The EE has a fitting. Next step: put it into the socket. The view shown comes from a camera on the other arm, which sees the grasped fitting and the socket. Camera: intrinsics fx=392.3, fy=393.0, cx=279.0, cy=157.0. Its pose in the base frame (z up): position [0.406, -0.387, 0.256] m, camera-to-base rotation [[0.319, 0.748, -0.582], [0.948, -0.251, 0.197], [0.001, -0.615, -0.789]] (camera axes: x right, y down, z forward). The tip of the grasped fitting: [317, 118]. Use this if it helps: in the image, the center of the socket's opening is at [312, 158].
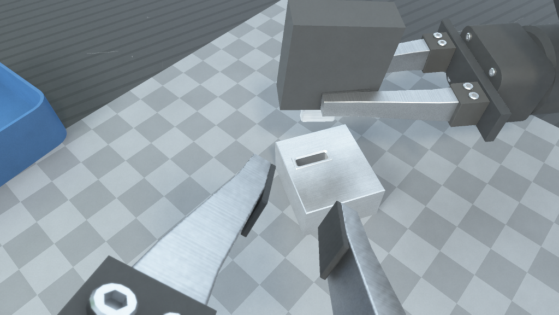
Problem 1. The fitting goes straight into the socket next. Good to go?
No. Tilt the fitting's back end 6° left, pivoting on its bottom. Twist it 12° counterclockwise, as seen from its back end. Move the fitting 12.6 mm toward the camera. Then slide it straight in.
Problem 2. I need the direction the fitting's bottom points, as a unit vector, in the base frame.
[-0.08, -0.08, -0.99]
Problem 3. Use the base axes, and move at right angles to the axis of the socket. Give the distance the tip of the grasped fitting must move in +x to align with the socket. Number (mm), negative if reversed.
11.0
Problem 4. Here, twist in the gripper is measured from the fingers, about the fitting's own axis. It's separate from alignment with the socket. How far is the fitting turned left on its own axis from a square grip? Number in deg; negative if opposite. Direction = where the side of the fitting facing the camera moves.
0
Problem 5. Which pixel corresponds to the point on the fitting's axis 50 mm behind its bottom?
[332, 61]
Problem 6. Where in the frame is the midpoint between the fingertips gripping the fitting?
[317, 87]
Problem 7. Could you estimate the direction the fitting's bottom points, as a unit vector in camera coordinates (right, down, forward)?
[-0.11, 0.57, 0.81]
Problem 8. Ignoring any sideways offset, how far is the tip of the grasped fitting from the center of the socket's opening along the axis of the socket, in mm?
28.4 mm
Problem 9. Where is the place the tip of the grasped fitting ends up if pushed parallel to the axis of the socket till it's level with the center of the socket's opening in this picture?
[314, 144]
